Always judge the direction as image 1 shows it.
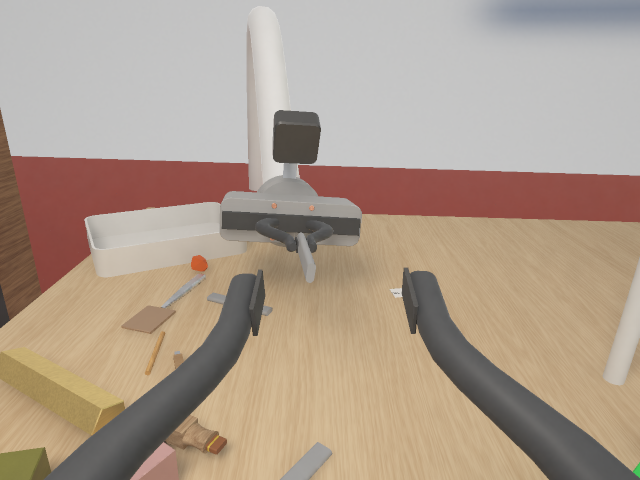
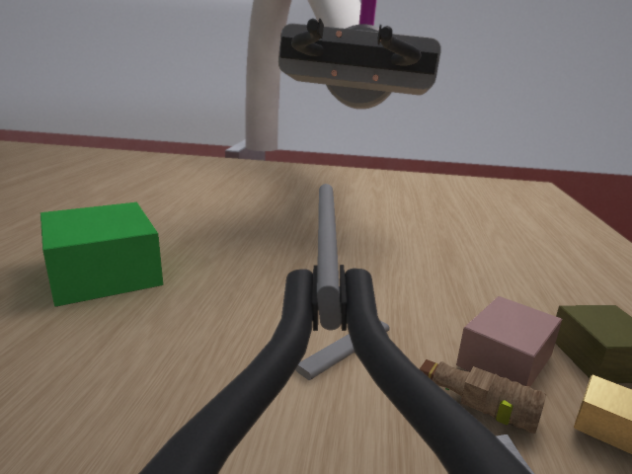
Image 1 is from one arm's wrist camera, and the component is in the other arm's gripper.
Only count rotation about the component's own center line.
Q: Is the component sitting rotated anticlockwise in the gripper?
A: No
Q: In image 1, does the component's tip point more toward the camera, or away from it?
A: Toward
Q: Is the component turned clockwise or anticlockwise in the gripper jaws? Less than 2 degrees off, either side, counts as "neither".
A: Clockwise
